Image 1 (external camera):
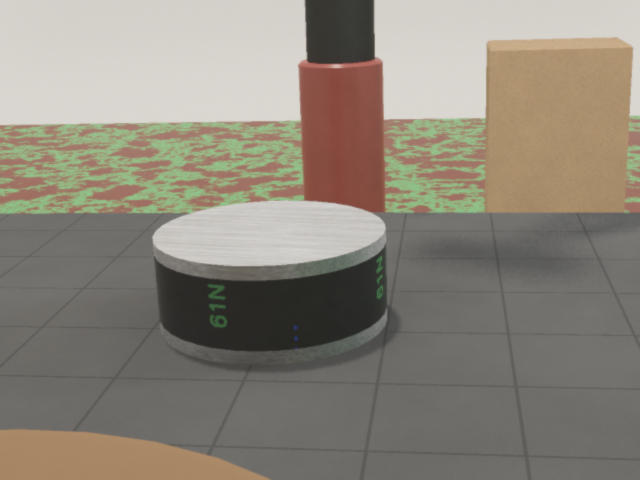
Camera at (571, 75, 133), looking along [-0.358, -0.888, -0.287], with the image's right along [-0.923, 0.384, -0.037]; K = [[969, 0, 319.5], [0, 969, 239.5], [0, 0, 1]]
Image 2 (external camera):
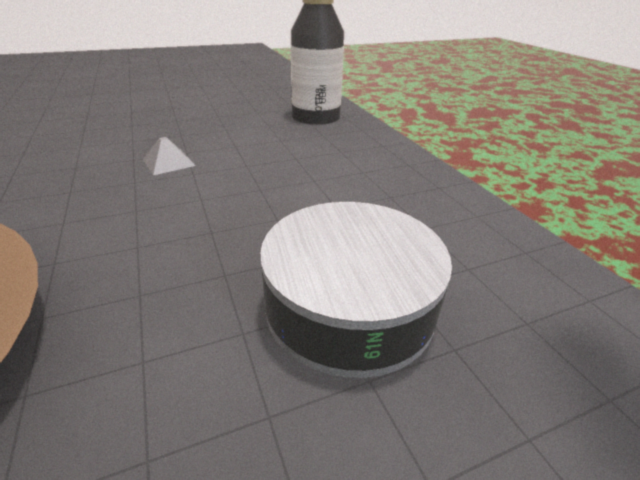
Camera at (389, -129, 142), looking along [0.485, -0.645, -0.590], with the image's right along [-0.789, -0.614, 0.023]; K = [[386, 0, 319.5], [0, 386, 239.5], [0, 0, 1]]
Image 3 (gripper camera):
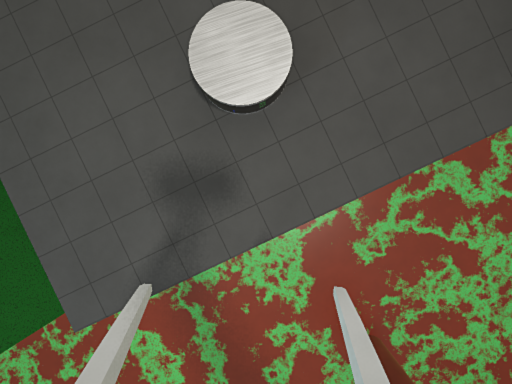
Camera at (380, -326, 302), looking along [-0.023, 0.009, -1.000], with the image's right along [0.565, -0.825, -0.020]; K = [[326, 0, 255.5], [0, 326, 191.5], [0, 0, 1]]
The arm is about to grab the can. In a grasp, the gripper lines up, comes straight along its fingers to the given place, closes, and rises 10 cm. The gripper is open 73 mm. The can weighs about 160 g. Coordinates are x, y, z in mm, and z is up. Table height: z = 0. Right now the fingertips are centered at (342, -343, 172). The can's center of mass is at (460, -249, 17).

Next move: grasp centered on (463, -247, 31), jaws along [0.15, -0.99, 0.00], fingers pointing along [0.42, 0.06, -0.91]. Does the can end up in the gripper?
No
